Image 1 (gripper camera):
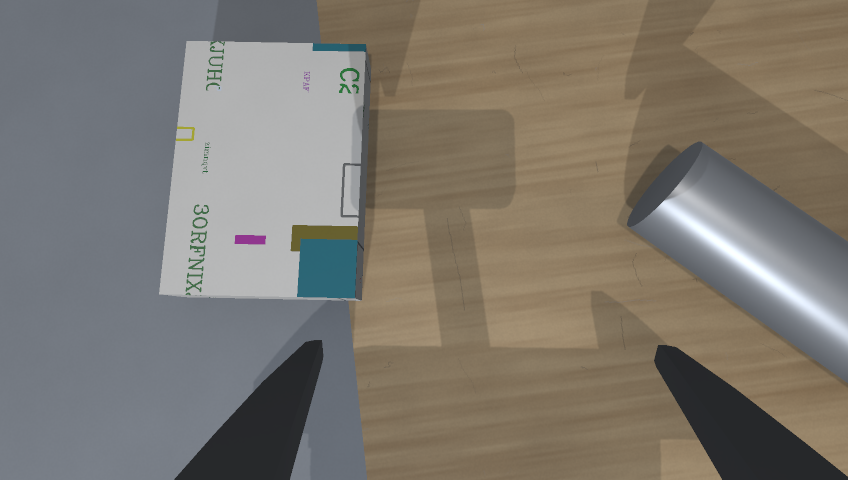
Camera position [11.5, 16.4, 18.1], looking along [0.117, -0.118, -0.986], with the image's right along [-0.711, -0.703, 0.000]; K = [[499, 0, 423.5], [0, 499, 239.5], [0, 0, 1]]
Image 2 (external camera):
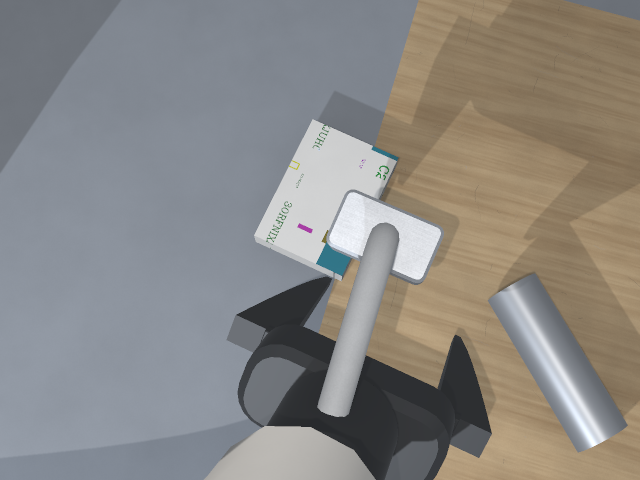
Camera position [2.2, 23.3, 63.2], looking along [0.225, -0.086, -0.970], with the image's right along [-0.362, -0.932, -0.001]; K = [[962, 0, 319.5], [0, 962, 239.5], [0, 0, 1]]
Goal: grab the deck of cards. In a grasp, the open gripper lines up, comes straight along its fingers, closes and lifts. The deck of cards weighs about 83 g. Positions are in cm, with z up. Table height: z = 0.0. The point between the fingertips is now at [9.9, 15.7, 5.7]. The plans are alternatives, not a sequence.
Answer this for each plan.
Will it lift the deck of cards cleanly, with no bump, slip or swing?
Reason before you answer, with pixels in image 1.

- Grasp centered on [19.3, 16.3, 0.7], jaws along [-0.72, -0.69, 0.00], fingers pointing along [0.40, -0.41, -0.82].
Open fingertips: [162, 167] and [384, 170]
Their height above the table: 0.7 cm
Way in: clear.
The fingers overlap it by 1.6 cm from their tips.
Width at the pads: 6.3 cm
Once gripped, the pads press on it head-on.
Weight: about 83 g
Center of mass: [274, 171]
The pads can hold that.
Answer: Yes

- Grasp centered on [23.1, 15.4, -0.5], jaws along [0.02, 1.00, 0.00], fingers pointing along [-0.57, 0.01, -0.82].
Open fingertips: [154, 167] and [309, 34]
Their height above the table: -0.5 cm
Way in: a finger hits the table at [137, 152].
Answer: No

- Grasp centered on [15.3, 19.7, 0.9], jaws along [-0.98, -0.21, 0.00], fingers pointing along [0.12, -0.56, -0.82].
Open fingertips: [181, 251] and [375, 380]
Their height above the table: 0.9 cm
Way in: a finger hits the deck of cards at [163, 255].
Answer: No

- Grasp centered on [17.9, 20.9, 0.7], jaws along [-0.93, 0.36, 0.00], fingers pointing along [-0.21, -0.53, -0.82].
Open fingertips: [164, 184] and [243, 397]
Their height above the table: 0.7 cm
Way in: clear.
The fingers overlap it by 1.4 cm from their tips.
They meet a corner or a slope.
That's too steep for friction to hold.
Answer: No

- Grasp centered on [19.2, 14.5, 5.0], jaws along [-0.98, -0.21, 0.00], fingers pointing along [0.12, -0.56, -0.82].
Open fingertips: [166, 12] and [399, 156]
Their height above the table: 5.0 cm
Way in: clear.
Between the pads: nothing. They close 3.6 cm short of it.
Answer: No
